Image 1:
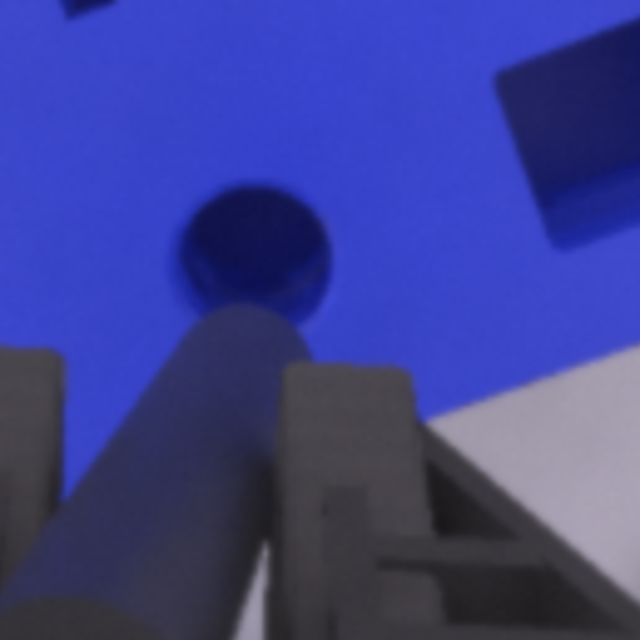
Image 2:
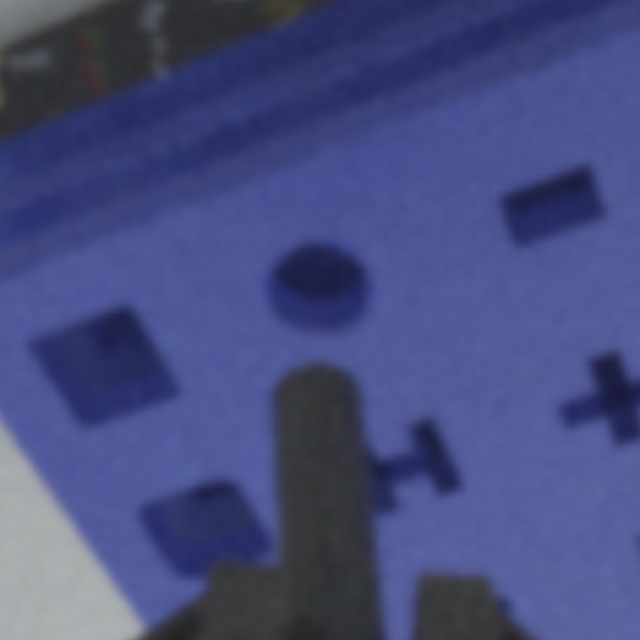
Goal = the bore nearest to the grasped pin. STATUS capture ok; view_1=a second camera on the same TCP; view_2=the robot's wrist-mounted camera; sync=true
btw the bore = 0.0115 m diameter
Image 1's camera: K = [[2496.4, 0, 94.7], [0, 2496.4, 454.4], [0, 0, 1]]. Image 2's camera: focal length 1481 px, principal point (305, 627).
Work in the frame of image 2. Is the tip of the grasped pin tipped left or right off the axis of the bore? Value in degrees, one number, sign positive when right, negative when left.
-3

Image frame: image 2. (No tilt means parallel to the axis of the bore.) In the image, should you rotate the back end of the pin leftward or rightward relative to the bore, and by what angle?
Leftward, 3°

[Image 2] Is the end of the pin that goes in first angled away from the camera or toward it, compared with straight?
toward

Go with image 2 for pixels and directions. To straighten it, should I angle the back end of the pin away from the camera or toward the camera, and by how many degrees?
Toward the camera, 4 degrees

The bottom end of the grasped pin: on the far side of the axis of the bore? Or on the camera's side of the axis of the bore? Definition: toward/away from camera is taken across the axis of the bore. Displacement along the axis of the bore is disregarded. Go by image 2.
camera's side
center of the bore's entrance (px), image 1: (254, 265)
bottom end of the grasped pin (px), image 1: (243, 377)
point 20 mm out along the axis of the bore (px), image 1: (248, 325)
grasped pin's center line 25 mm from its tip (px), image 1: (205, 452)
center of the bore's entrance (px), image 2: (318, 292)
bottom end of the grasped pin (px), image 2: (316, 398)
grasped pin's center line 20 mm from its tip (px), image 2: (327, 540)
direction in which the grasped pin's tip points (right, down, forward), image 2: [-0.04, -0.75, 0.66]
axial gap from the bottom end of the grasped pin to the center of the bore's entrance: 24.0 mm
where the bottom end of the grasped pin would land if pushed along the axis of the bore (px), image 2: (319, 272)
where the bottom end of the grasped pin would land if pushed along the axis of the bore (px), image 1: (251, 299)
